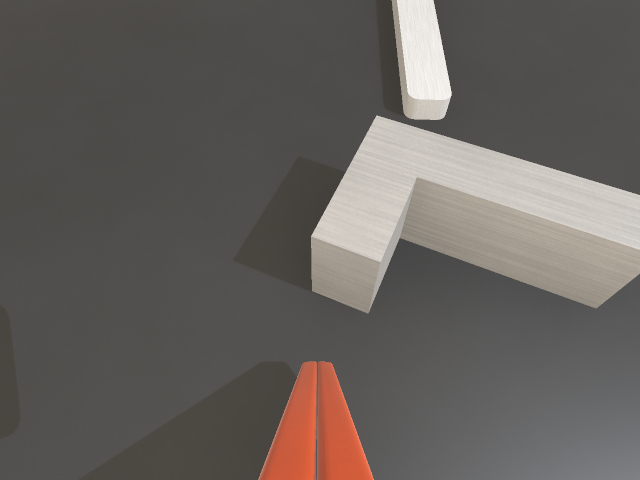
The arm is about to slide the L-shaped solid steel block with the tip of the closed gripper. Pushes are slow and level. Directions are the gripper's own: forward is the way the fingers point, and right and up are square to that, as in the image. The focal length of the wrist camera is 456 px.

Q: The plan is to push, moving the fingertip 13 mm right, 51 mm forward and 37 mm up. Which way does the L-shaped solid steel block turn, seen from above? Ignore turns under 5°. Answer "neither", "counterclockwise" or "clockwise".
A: clockwise
